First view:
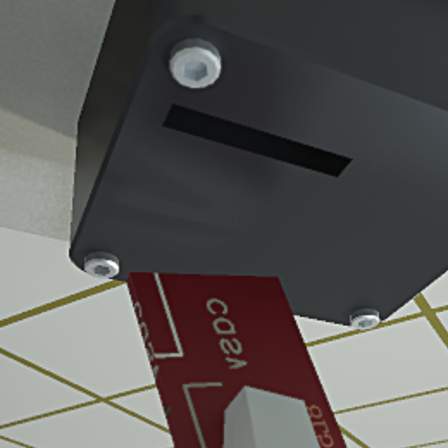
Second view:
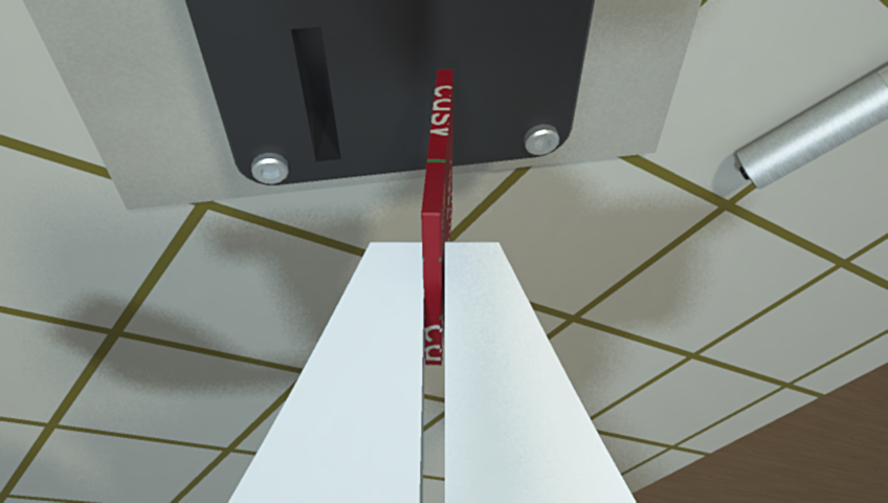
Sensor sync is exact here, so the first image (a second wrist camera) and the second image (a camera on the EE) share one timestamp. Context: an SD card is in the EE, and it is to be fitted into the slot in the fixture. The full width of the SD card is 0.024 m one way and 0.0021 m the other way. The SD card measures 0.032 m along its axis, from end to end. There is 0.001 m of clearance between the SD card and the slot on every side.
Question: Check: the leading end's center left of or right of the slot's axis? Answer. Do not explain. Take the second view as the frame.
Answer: right

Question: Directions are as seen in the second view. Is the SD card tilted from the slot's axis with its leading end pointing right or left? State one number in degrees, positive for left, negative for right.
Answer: -10

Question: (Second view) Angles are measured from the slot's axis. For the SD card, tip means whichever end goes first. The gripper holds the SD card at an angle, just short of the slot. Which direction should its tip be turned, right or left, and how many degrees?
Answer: Left, 10 degrees

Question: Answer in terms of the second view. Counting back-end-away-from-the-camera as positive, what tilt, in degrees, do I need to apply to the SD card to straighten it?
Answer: 13 degrees

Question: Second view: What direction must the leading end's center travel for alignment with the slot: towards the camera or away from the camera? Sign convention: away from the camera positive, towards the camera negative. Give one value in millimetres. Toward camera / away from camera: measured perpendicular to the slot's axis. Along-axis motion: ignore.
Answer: -1.9

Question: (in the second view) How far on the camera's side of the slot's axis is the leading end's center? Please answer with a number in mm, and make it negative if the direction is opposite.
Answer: -1.9

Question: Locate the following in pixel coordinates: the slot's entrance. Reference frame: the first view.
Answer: [261, 143]

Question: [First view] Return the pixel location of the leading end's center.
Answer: [205, 278]

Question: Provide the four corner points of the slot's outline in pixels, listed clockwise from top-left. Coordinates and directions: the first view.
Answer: [172, 103], [353, 159], [337, 177], [162, 126]

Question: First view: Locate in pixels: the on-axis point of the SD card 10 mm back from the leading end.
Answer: [224, 333]

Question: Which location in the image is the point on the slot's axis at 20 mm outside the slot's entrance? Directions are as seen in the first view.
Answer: [267, 273]

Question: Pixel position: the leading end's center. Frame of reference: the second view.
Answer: [445, 144]

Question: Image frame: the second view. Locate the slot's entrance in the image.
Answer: [318, 100]

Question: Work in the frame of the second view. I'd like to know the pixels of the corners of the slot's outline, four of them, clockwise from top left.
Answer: [290, 29], [321, 26], [341, 159], [315, 161]

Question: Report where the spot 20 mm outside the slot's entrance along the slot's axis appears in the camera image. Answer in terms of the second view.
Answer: [325, 199]

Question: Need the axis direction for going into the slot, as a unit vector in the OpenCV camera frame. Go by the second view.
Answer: [-0.15, -0.79, 0.60]

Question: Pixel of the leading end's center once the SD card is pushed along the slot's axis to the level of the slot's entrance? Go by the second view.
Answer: [435, 94]

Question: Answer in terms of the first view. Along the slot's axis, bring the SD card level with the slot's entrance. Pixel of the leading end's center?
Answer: [204, 217]
